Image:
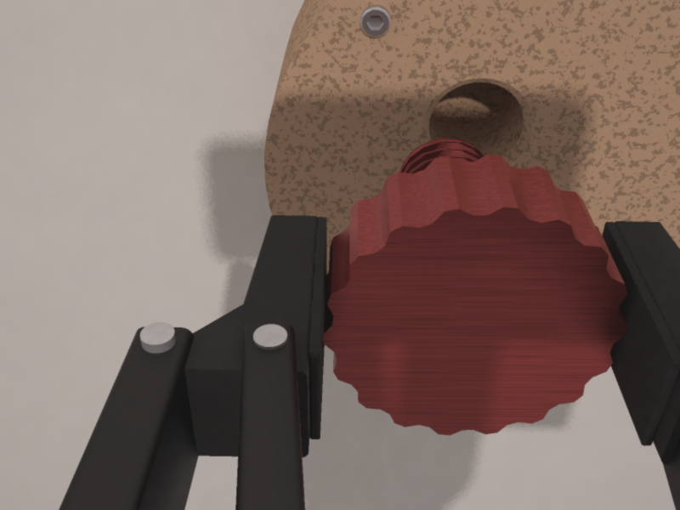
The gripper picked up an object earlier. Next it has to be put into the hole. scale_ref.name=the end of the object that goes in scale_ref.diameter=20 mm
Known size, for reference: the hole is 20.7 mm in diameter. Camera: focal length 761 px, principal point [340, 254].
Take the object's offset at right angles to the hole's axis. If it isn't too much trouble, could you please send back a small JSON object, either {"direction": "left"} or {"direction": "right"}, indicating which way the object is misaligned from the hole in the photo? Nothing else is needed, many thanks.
{"direction": "left"}

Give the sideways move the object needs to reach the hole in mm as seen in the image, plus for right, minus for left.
+8 mm

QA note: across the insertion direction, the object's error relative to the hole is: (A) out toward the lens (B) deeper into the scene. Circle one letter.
B

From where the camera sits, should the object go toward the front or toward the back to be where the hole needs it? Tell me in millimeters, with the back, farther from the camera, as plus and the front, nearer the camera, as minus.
-4 mm

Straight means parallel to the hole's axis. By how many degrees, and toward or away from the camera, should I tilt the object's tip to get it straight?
2 degrees, toward the camera.

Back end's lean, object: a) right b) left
a

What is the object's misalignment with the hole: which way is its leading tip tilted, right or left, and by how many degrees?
Left, 2 degrees
